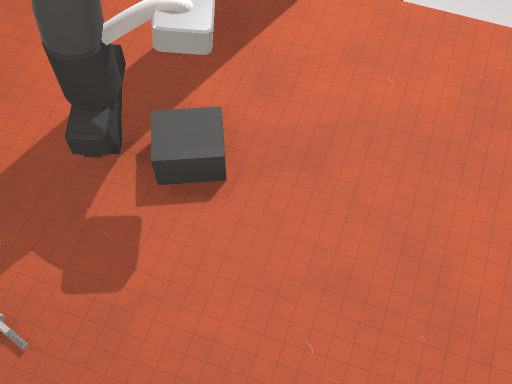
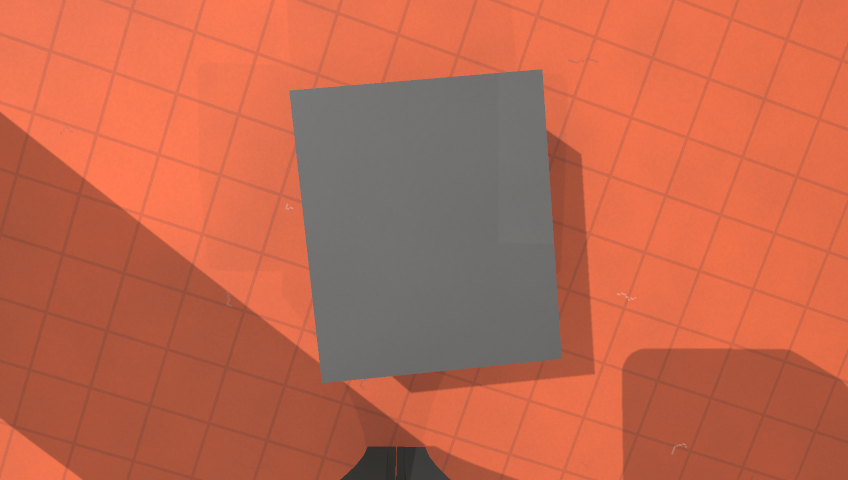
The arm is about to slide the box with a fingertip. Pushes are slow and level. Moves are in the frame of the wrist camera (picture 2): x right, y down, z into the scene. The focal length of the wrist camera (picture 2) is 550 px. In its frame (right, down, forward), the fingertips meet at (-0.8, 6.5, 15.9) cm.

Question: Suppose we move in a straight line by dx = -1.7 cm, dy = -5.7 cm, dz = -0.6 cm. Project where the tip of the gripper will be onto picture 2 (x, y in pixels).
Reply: (333, 268)

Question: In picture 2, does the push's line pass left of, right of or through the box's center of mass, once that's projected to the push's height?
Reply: Left of it

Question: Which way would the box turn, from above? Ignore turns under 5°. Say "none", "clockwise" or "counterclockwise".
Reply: clockwise
